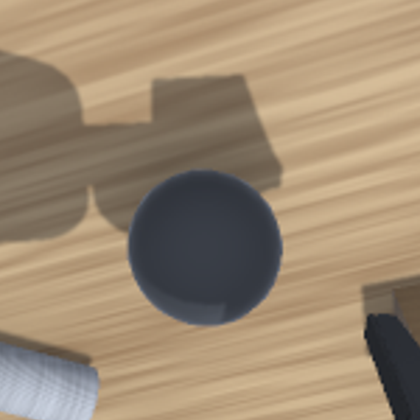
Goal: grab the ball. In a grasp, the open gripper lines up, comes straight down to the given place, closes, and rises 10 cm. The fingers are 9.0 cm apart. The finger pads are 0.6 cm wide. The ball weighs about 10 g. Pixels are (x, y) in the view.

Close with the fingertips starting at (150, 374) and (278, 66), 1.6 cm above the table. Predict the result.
It's held firmly, and lifts cleanly.
